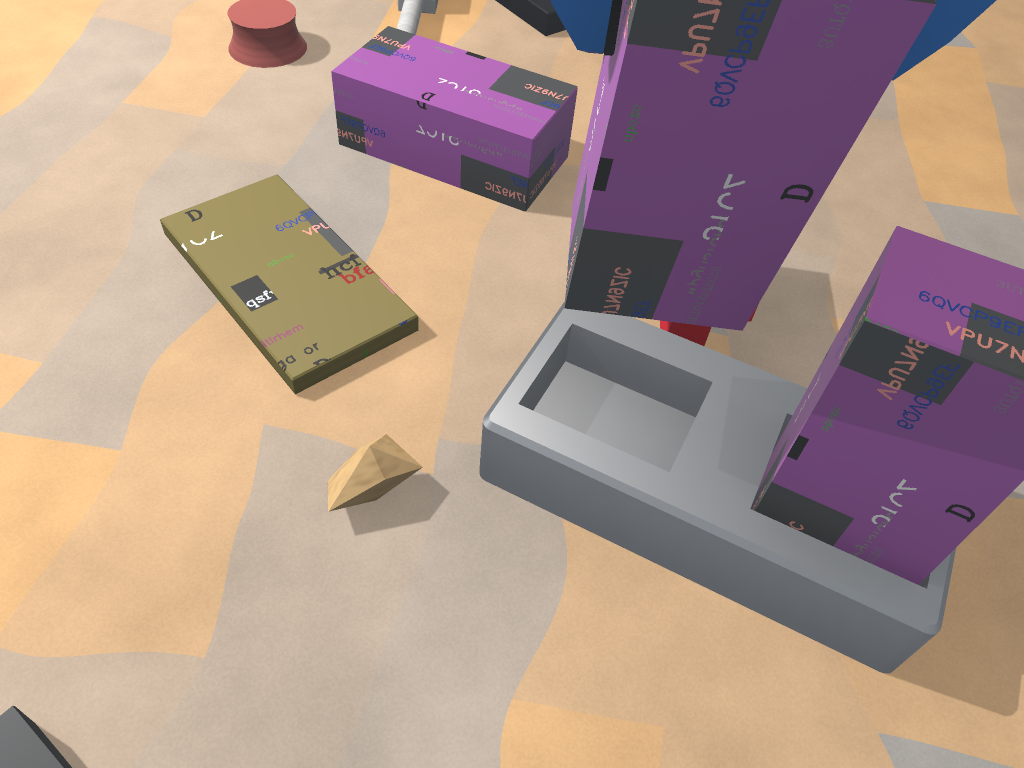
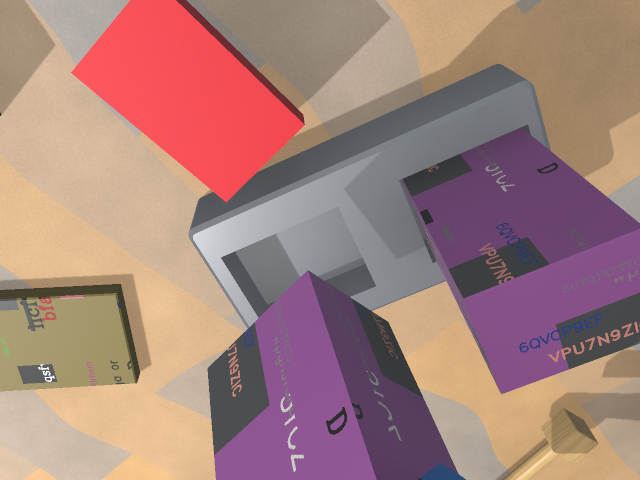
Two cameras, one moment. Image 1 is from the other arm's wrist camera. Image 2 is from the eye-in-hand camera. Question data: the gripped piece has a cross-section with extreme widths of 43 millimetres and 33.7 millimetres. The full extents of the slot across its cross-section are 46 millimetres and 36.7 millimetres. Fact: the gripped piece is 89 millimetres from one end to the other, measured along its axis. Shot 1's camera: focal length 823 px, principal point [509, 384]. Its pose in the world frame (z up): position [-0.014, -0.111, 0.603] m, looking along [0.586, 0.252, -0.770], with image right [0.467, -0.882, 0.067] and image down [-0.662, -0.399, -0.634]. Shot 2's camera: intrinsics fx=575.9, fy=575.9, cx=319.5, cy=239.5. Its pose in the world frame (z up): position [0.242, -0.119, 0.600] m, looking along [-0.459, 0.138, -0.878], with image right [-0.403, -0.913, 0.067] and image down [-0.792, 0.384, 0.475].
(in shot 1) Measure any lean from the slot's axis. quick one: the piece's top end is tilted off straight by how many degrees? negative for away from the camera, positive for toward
+9.8°
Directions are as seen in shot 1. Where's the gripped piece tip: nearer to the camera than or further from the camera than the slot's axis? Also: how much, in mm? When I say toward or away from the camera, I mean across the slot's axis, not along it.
4.3 mm further
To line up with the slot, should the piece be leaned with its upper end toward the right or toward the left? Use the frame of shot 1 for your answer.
Its upper end should be leaned toward the left.
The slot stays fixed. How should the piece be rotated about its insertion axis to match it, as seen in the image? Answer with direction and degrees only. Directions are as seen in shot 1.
clockwise 22.7 degrees
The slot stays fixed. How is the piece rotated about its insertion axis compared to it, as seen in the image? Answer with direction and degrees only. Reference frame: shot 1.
counterclockwise 22.7 degrees
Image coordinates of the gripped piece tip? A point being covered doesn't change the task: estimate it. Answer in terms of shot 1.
[653, 264]
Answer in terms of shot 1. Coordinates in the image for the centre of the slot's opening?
[617, 392]
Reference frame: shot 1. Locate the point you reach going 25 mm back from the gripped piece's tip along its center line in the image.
[679, 196]
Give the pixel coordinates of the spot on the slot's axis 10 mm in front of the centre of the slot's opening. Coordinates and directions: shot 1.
[623, 370]
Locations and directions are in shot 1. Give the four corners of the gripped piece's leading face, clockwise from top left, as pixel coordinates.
[574, 204], [734, 224], [739, 329], [566, 308]
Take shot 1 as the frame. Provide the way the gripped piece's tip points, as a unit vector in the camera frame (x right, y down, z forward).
[-0.08, 0.48, 0.87]
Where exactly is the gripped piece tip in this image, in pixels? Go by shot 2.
[299, 343]
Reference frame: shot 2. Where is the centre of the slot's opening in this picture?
[300, 272]
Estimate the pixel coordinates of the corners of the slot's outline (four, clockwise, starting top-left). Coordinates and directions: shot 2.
[220, 257], [338, 206], [376, 286], [266, 330]
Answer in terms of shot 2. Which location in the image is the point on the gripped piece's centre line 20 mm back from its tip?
[312, 396]
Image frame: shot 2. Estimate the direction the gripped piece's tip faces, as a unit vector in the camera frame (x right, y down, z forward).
[-0.21, -0.55, 0.81]
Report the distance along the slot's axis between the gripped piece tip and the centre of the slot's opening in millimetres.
46.1 mm
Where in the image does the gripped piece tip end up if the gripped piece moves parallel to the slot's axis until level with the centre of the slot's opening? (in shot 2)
[294, 263]
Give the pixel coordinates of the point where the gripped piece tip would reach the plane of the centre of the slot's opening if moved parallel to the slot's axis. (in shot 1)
[622, 382]
